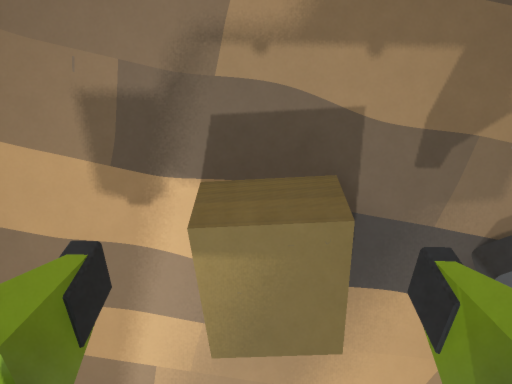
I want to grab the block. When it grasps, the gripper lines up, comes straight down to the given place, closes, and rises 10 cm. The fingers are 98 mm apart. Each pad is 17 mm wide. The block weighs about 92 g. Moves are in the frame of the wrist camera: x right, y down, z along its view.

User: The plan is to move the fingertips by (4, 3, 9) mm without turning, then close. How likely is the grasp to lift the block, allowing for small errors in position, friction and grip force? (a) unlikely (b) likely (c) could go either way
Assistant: c

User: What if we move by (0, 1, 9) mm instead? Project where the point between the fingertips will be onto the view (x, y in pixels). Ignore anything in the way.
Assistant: (260, 264)

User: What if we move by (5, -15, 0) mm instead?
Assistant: (276, 222)

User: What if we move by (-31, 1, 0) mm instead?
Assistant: (165, 272)

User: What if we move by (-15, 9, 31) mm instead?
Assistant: (222, 275)

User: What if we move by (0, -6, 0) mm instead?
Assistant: (260, 248)

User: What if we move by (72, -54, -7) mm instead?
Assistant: (499, 95)
